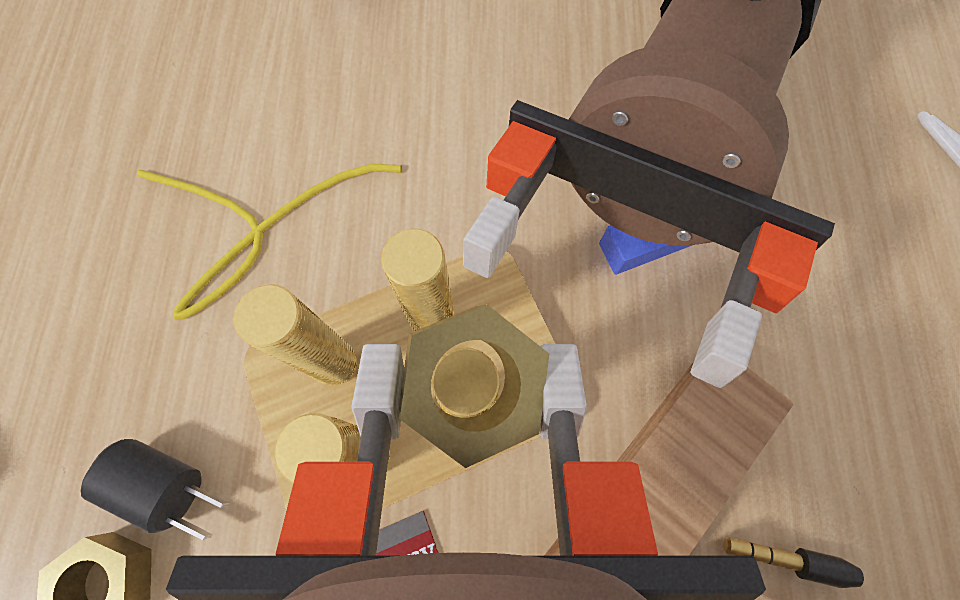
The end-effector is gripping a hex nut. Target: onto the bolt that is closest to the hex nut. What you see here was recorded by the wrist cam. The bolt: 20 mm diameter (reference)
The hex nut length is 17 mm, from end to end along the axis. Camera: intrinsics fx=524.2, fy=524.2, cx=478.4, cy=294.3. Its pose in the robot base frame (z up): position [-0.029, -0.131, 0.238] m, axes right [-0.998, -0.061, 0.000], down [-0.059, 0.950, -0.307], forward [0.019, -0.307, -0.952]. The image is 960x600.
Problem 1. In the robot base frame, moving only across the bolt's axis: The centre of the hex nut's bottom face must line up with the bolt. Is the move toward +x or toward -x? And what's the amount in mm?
+x, 0.5 mm
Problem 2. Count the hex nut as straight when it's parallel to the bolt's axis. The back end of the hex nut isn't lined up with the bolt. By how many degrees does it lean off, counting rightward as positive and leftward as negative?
+10°
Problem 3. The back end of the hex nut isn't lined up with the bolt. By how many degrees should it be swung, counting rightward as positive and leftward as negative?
-10°
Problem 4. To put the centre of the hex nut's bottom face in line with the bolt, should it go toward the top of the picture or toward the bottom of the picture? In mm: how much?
Up, 1.1 mm
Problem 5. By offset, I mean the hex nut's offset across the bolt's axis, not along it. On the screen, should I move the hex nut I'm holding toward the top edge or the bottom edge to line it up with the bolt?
top
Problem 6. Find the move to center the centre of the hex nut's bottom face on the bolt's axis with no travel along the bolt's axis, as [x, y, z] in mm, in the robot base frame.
[0.5, -1.1, 0.0]
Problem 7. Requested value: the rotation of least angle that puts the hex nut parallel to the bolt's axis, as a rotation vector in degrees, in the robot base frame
[15, 11, 0]
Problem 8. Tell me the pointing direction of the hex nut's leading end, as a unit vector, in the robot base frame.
[0.18, -0.25, -0.95]
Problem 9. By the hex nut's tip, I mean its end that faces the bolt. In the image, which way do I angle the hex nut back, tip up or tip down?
Tip down
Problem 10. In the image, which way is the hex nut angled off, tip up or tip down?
Tip up
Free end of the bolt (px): (465, 381)
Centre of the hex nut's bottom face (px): (465, 377)
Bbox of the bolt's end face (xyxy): [433, 349, 497, 413]
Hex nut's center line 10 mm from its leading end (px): (471, 381)
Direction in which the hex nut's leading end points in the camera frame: [-0.17, 0.04, 0.99]
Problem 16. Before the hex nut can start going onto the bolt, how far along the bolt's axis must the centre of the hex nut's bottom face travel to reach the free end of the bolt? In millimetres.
Can't tell exactly from nearly end-on: probably 10 to 26 mm. A look from the side would help.
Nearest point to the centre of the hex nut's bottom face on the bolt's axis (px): (464, 373)
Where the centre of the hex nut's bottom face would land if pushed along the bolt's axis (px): (467, 384)
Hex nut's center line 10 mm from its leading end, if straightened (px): (464, 370)
